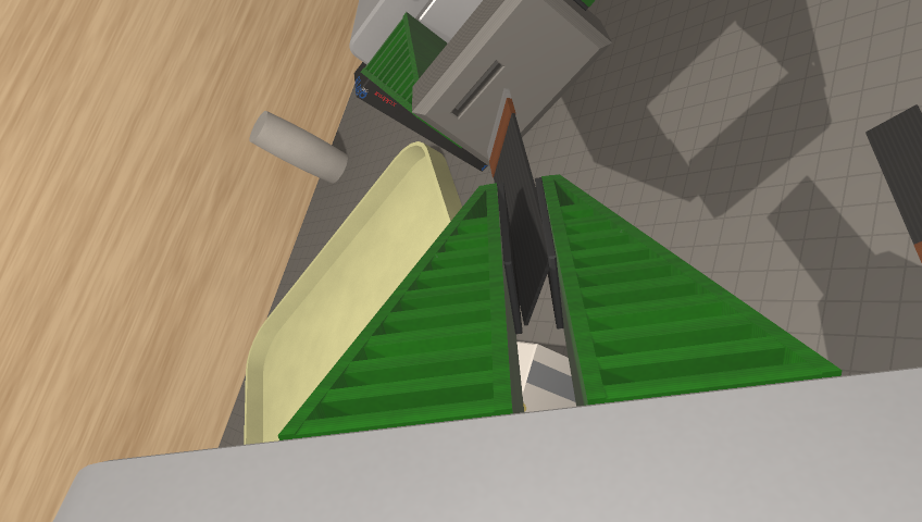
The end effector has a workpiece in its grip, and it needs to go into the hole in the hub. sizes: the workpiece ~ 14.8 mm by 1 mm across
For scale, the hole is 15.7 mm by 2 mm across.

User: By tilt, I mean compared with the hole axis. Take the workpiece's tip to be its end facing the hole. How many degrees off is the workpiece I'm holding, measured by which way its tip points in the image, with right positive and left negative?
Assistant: -2°
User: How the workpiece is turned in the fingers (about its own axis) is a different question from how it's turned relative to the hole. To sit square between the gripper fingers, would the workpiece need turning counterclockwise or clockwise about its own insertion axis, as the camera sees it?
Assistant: Counterclockwise
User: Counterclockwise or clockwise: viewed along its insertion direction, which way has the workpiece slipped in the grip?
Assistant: It has slipped clockwise in the grip.
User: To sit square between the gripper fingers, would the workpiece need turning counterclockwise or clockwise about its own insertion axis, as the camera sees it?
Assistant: Counterclockwise
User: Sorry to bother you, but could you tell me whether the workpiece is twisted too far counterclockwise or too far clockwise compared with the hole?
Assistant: Counterclockwise
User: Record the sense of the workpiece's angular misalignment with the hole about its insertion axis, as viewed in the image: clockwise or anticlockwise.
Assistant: anticlockwise
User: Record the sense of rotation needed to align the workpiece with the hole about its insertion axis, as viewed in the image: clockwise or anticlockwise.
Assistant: clockwise
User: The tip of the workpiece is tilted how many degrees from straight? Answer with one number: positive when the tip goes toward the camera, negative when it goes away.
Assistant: +3°
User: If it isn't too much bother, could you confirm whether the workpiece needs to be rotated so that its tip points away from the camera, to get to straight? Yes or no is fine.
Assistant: Yes
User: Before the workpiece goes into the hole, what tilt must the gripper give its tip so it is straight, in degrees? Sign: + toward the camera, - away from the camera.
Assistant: -3°
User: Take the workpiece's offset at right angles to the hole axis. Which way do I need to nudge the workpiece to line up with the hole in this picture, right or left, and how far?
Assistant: Left, 3 mm
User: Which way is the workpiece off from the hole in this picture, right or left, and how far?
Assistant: Right, 3 mm
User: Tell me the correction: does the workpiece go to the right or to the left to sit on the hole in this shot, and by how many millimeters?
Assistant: To the left, 3 millimeters
